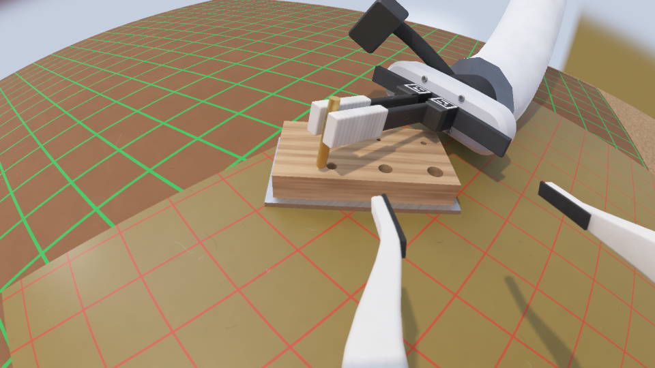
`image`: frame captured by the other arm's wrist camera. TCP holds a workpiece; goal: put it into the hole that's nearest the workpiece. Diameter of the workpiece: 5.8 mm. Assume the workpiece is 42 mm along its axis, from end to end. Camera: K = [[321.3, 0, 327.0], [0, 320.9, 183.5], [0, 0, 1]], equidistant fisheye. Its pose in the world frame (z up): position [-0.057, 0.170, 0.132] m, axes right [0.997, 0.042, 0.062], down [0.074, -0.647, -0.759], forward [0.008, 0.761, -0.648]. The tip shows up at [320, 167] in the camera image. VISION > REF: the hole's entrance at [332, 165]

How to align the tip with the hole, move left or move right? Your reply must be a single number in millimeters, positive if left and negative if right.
-6

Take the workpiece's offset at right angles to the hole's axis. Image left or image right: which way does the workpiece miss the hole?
Image left

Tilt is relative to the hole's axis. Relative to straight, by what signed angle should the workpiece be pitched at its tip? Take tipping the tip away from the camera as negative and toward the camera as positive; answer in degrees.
-4°

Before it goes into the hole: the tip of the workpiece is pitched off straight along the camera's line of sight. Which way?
Toward the lens

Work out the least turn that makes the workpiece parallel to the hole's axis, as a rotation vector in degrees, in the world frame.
[4, -7, 0]

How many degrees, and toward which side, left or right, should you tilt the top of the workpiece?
7 degrees, left

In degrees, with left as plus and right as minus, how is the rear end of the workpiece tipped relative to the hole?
-7°

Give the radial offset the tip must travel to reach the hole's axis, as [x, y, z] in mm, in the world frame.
[6.5, 5.0, 0.0]

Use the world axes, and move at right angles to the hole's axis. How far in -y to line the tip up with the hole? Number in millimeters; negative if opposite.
-5

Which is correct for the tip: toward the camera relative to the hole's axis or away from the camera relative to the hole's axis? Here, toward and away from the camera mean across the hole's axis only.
toward

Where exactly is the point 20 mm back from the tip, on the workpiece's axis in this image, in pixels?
[326, 136]

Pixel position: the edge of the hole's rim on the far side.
[332, 162]

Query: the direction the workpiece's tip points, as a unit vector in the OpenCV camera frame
[-0.18, 0.79, 0.59]

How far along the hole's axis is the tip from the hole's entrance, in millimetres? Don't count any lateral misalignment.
2 mm

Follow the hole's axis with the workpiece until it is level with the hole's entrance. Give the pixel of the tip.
[320, 170]
